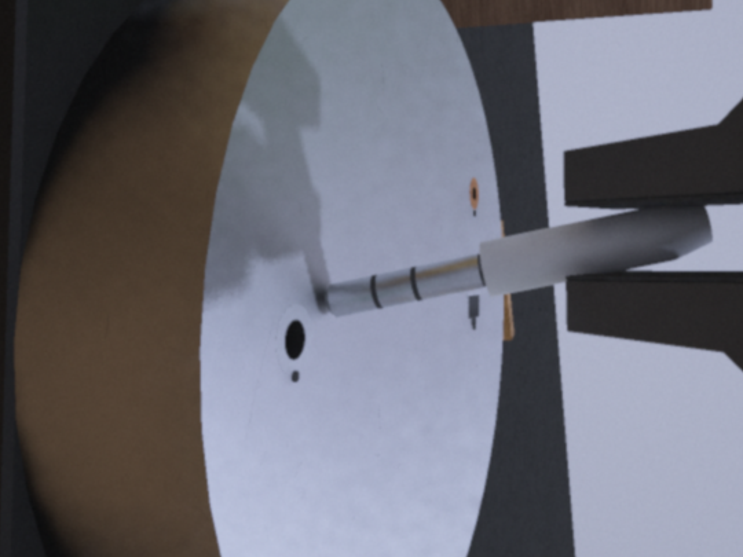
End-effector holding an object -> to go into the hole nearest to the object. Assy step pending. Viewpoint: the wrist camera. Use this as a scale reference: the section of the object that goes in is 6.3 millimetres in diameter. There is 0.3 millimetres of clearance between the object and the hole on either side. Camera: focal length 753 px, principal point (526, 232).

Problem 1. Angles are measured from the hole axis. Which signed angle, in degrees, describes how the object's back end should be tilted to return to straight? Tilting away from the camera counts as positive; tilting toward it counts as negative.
-6°
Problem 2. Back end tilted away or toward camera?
away
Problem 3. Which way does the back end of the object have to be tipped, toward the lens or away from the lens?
Toward the lens
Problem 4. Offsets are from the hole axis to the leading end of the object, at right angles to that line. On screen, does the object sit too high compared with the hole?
Yes
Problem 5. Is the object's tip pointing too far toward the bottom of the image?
Yes
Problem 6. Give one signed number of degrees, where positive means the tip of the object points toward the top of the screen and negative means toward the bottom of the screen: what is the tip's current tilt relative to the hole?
-12
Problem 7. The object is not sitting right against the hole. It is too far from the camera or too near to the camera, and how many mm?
Too far from the camera, by 11 mm.
